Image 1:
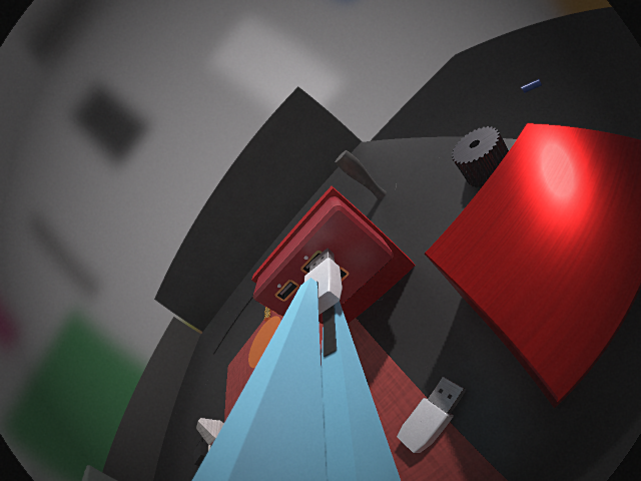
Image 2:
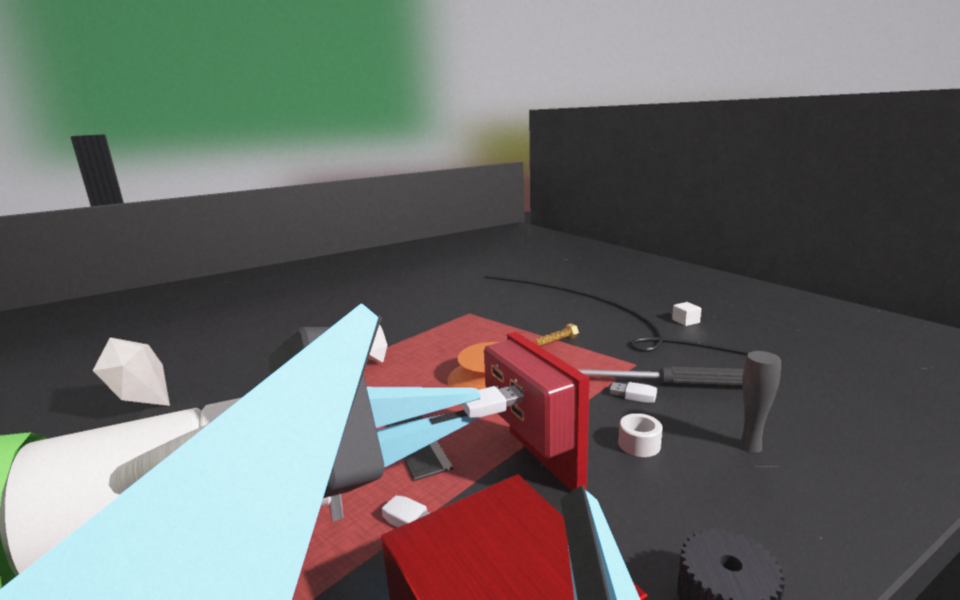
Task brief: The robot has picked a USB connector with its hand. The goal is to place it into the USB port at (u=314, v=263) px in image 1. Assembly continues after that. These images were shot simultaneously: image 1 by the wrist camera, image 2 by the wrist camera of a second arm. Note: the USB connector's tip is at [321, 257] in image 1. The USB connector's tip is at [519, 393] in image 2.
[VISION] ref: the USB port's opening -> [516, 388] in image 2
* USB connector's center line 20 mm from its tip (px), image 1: [322, 282]
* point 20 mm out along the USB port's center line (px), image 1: [315, 286]
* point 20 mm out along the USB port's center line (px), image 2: [486, 398]
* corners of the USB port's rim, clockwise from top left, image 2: [510, 380], [522, 389], [522, 396], [511, 387]
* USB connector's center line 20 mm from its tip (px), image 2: [487, 401]
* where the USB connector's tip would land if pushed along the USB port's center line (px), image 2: [521, 392]
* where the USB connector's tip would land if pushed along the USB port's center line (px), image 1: [321, 256]
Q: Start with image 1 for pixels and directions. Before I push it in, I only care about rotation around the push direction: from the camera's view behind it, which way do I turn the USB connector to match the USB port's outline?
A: Counterclockwise
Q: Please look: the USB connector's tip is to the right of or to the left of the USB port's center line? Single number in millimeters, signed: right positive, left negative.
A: 4
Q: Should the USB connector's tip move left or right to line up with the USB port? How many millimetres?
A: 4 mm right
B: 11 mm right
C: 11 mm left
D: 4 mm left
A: D
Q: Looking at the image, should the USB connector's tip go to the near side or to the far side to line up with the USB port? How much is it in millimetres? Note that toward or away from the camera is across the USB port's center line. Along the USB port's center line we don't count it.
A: 4 mm to the far side
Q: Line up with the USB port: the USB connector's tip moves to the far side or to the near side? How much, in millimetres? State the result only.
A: 4 mm to the far side
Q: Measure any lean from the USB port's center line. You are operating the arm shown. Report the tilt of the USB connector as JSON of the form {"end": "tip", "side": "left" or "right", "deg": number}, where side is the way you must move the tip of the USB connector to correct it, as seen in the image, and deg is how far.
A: {"end": "tip", "side": "left", "deg": 4}
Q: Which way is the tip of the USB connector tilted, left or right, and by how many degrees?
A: Right, 4 degrees
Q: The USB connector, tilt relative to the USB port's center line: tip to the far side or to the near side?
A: near side
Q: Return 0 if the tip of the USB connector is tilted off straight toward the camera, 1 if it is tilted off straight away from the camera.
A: 0
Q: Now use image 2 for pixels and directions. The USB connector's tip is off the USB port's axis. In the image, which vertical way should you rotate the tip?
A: Up
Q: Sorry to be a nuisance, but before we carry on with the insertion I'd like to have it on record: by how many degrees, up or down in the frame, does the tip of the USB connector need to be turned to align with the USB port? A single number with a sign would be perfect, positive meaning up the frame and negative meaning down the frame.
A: +3°
